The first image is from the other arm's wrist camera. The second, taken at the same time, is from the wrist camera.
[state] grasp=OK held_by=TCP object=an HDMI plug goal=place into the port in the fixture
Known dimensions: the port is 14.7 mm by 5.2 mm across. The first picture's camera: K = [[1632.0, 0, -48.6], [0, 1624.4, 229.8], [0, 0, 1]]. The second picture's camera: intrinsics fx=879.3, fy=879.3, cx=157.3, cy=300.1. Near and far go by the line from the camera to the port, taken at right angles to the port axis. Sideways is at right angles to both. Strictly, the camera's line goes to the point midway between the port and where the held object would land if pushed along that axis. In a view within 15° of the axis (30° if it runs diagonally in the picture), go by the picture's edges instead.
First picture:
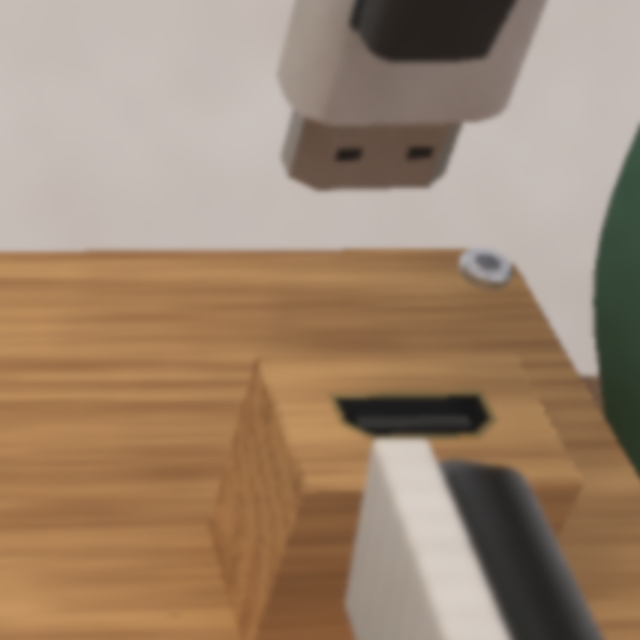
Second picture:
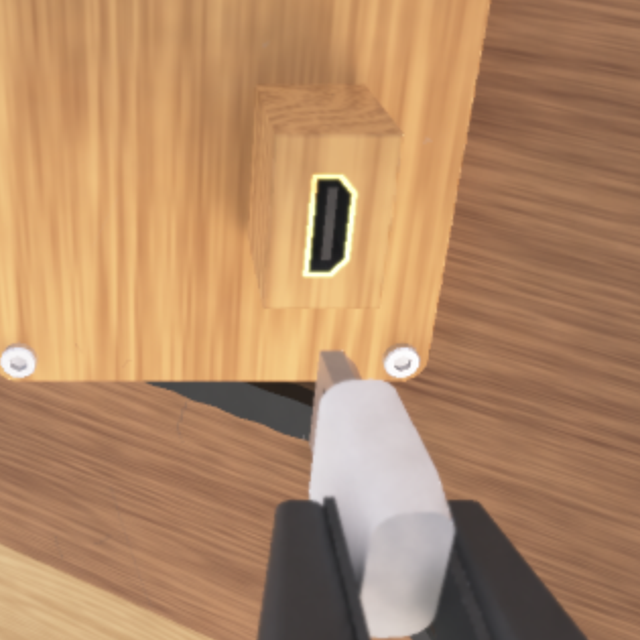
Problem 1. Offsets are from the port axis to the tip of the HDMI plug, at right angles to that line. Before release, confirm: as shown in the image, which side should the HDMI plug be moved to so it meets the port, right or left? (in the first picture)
Right
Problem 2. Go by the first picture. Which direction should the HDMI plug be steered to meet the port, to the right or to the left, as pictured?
It should be steered to the right.
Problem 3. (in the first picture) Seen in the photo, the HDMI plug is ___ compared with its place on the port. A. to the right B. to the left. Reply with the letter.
B
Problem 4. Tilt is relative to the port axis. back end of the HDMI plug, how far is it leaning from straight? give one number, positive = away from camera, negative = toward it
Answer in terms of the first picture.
-4.2°
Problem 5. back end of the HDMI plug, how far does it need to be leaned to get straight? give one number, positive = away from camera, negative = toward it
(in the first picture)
+4.2°
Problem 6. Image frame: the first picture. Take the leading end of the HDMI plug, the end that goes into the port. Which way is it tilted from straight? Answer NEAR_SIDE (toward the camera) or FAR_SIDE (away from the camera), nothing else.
FAR_SIDE
